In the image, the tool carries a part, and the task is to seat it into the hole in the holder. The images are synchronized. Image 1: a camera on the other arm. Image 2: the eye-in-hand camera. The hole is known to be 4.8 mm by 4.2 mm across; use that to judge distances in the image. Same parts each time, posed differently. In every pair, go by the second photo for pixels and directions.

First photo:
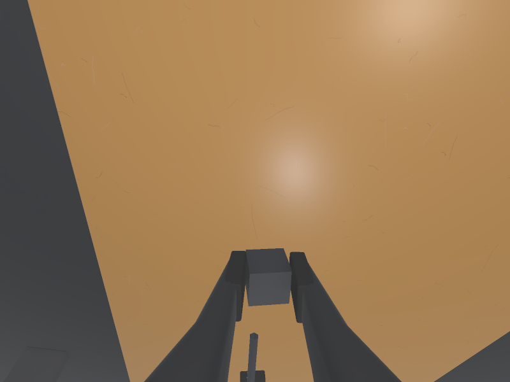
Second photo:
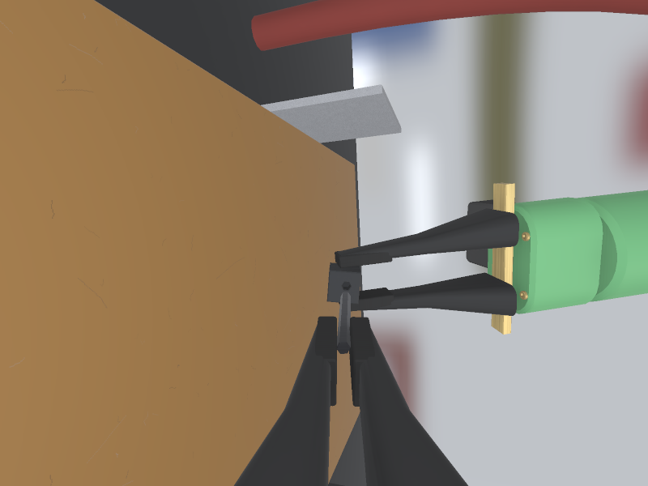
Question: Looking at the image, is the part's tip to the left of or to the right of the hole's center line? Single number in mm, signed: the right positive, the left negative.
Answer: -0.4
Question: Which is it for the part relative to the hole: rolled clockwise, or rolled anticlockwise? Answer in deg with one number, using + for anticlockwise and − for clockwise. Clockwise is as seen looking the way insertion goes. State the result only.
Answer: 8
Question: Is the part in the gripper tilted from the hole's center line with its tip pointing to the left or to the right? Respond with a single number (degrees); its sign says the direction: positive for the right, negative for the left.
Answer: 1
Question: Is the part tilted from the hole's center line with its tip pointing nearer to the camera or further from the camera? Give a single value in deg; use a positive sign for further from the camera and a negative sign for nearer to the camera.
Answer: 1
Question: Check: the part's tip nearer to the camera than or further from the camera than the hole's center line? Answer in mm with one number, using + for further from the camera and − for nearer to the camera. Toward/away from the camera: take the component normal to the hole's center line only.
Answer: -3.7
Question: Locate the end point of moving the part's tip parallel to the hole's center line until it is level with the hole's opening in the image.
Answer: (345, 279)

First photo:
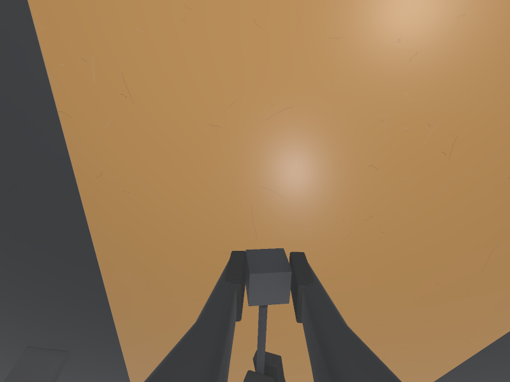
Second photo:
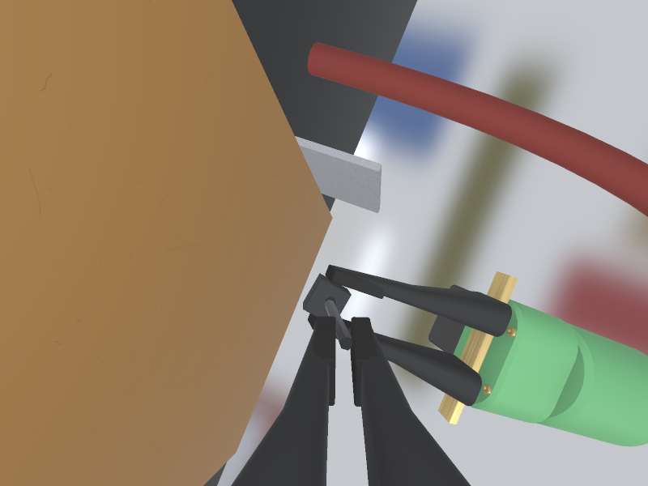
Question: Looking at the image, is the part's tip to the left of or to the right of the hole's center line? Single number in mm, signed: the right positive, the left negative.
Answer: -1.0
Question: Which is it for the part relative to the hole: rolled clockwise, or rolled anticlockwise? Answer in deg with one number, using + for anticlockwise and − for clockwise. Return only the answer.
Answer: 11
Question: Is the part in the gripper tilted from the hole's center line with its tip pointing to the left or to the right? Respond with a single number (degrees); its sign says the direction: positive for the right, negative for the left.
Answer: -2
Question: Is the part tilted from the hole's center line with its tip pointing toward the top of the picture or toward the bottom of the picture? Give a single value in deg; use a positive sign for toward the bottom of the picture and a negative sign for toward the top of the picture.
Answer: -1
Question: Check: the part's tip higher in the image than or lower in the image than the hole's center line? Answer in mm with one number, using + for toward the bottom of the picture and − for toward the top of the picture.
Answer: -0.5
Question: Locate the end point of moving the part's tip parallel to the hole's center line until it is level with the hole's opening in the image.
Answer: (328, 301)

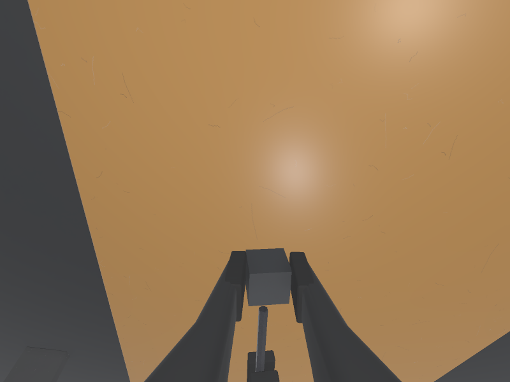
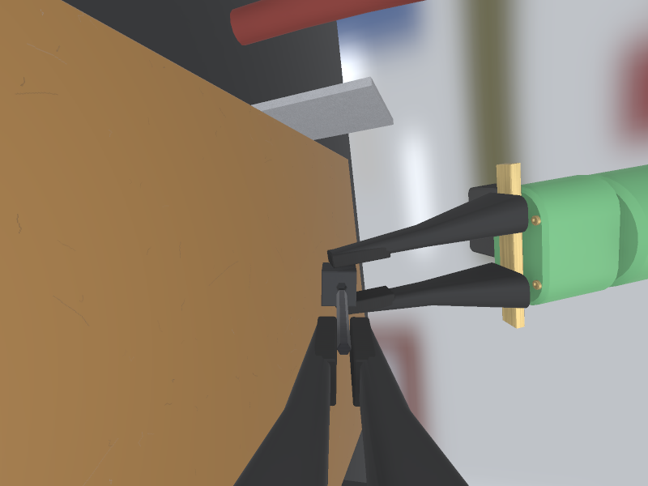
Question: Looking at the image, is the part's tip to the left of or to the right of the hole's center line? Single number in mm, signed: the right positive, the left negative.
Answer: 0.0
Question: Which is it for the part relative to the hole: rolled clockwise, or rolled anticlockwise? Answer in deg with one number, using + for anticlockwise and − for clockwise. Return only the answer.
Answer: 0
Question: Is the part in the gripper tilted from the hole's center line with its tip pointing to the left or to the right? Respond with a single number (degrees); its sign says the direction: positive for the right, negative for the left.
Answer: 0
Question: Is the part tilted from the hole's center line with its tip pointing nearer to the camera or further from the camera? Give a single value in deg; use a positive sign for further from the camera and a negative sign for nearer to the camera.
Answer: 0
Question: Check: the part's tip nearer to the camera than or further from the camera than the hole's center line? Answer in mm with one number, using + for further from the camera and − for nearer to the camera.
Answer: 0.0
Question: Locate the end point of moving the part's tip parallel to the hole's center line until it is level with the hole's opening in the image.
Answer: (341, 287)

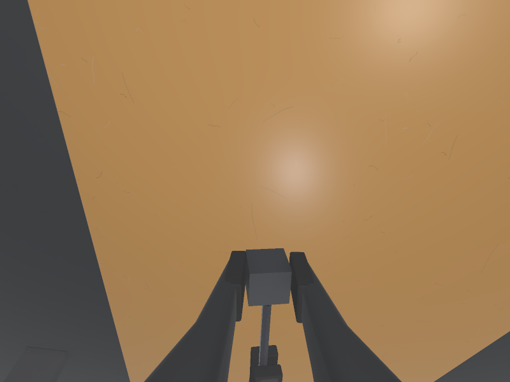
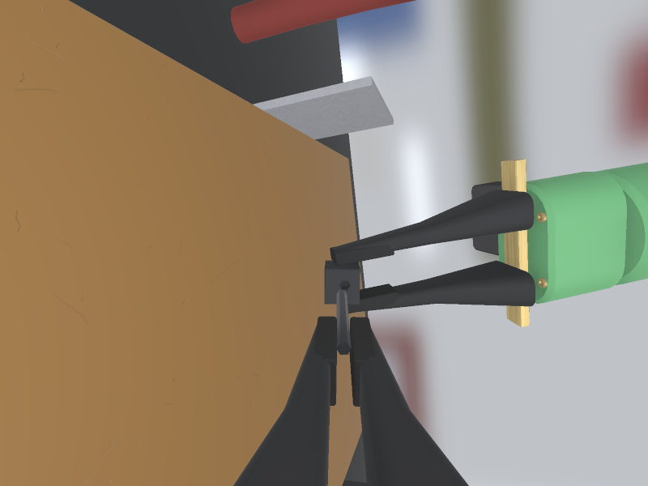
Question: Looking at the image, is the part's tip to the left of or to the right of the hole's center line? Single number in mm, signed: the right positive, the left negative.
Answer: -1.6
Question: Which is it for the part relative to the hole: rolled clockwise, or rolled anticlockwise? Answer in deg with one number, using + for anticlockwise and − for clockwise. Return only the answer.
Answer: 0
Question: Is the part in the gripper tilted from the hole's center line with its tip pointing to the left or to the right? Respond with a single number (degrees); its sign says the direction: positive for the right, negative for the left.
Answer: 0
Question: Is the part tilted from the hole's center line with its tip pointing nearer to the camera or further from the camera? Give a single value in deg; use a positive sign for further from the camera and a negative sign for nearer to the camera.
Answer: 0
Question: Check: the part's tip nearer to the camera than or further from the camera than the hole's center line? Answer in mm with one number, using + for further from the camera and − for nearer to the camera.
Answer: 1.6
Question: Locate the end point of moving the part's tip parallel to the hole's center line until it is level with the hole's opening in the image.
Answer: (341, 289)

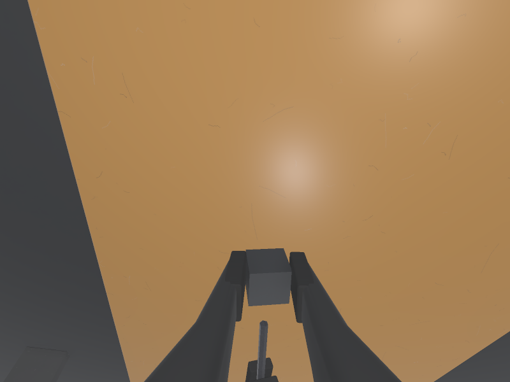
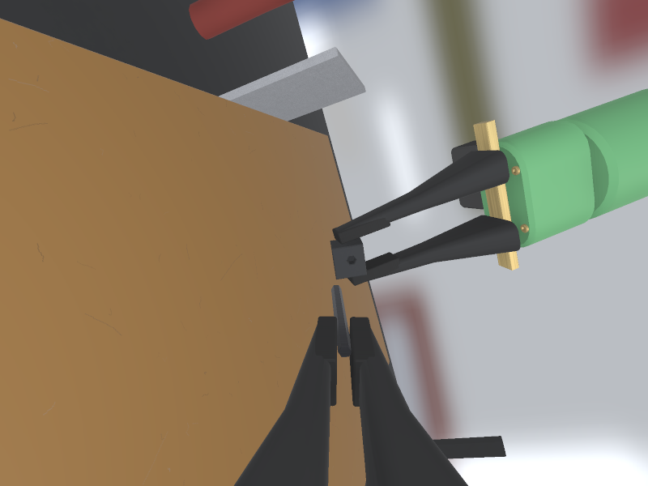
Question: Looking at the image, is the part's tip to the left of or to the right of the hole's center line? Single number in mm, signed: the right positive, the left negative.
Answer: -10.3
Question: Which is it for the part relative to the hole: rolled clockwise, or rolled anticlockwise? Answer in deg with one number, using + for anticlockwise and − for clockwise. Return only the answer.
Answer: -7
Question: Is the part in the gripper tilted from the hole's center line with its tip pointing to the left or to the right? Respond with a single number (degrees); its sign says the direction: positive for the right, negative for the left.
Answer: 0
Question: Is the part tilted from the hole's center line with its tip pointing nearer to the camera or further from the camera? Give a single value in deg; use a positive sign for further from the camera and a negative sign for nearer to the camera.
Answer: 0
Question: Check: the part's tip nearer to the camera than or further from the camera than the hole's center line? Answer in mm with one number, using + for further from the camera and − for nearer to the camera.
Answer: 2.0
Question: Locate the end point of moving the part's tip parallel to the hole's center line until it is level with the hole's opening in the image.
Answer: (333, 268)
